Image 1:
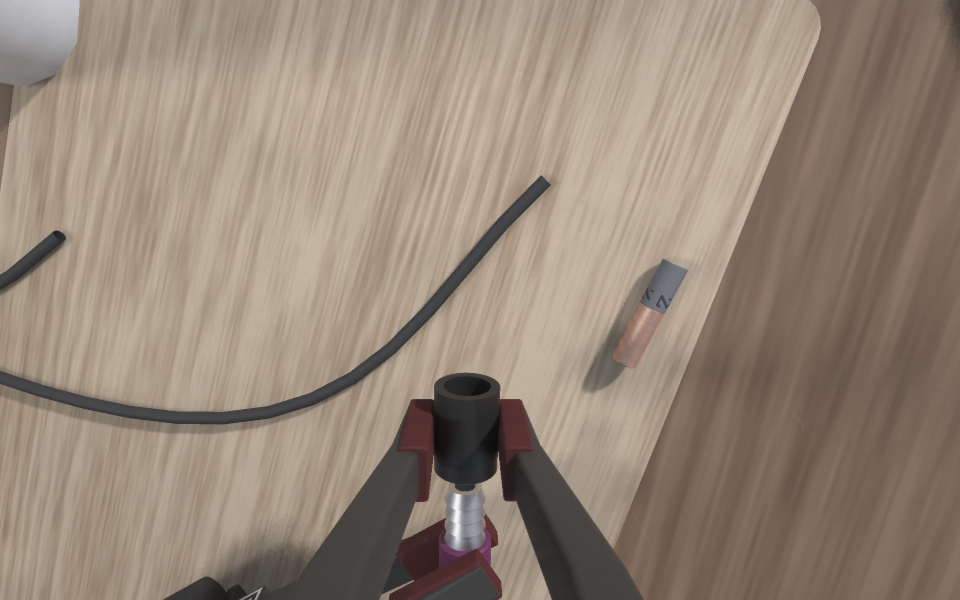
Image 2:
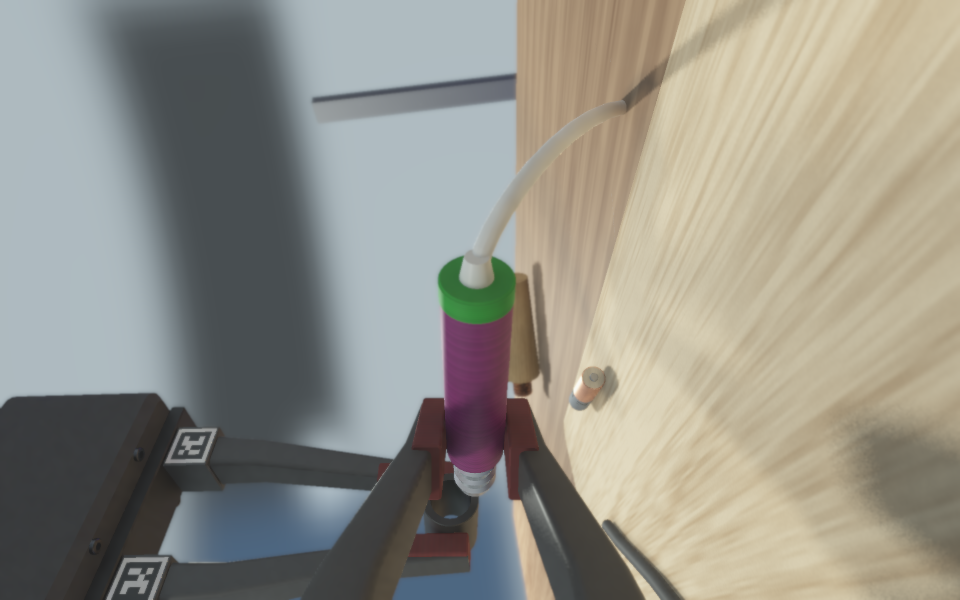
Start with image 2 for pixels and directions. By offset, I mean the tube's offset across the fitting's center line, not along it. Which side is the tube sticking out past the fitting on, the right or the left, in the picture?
left
